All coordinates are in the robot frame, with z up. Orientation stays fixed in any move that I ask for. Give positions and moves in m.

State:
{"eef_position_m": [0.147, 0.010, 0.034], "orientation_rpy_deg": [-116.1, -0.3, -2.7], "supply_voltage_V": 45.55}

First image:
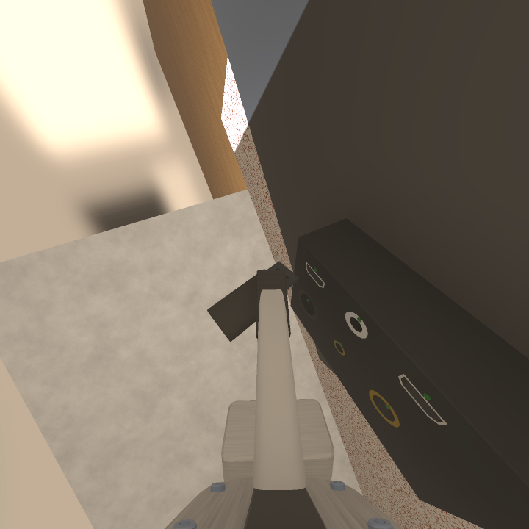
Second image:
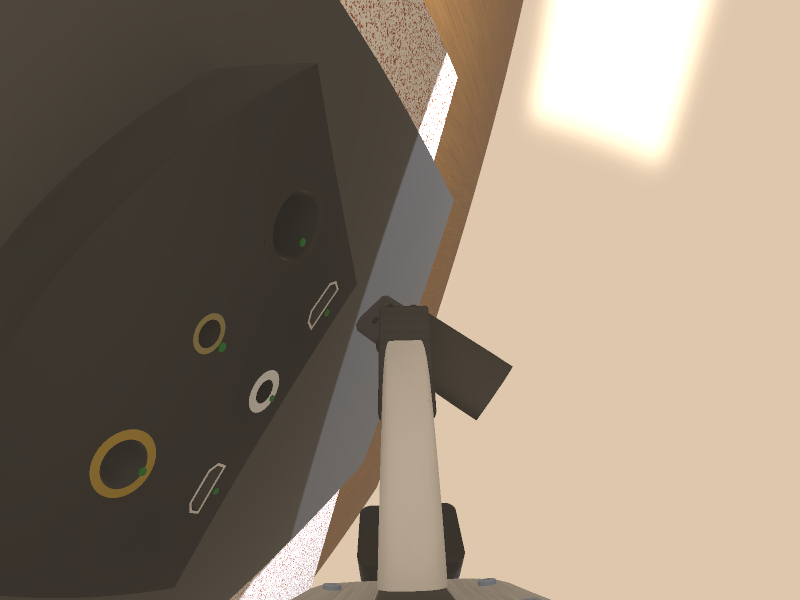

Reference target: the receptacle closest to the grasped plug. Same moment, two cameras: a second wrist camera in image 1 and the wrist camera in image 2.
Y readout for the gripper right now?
0.010
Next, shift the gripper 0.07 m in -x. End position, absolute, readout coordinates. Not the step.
[0.077, 0.010, 0.034]
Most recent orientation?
[-116.1, -0.3, -2.7]
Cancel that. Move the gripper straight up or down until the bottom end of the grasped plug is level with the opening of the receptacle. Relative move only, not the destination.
[0.000, 0.000, -0.012]
